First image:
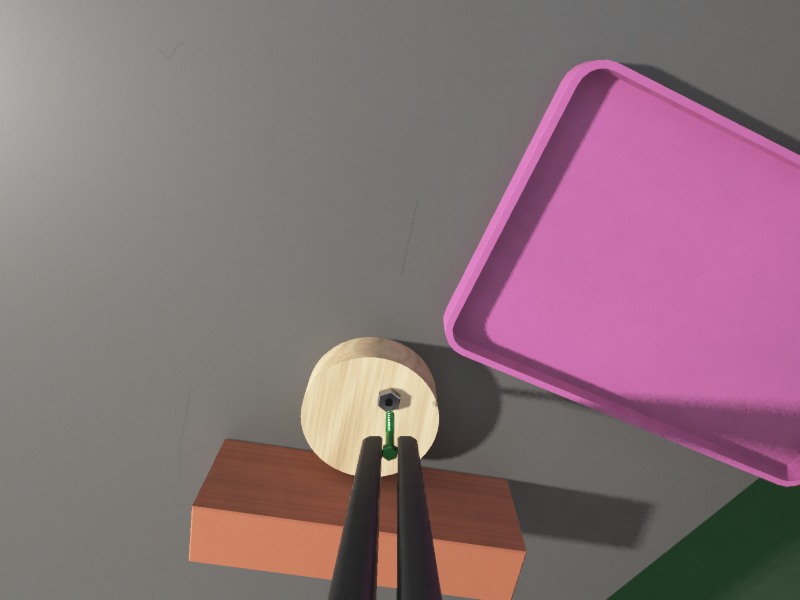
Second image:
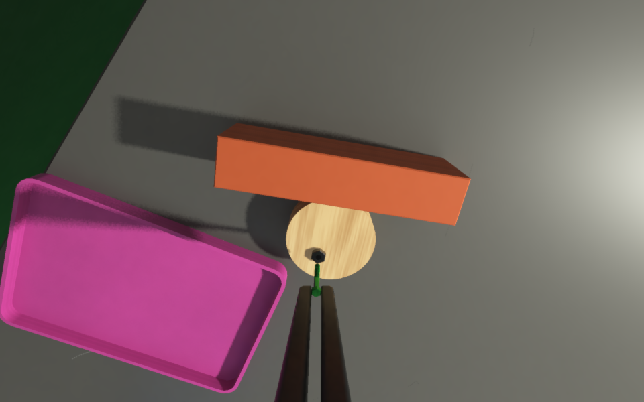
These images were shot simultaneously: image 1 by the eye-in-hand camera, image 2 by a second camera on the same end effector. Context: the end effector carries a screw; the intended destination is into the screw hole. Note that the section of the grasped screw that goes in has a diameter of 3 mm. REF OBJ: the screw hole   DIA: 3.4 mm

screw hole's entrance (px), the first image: (388,402)
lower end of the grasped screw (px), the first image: (390,414)
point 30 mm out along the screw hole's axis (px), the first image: (387,451)
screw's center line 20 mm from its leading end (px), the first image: (389,445)
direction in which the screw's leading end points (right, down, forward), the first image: [-0.01, -0.31, 0.95]
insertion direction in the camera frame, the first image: [0.00, -0.35, 0.94]
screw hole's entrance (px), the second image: (318,257)
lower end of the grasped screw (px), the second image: (317,265)
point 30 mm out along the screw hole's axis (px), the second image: (317,287)
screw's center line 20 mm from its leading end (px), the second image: (316,287)
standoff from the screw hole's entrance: 8.5 mm
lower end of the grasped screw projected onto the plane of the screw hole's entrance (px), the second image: (317,258)
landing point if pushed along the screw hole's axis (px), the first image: (390,401)

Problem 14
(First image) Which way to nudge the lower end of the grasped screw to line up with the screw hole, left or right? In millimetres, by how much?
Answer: left, 0.5 mm

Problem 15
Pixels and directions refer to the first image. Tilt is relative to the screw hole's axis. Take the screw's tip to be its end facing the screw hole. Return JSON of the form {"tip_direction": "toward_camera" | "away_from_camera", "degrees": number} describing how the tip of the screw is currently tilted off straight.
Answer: {"tip_direction": "away_from_camera", "degrees": 2}

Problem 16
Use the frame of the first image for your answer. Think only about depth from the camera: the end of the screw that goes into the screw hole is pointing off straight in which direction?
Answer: Away from the camera

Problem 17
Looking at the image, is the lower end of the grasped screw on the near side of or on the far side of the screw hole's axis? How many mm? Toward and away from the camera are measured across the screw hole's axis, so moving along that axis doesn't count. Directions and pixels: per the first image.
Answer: near side, 0.4 mm
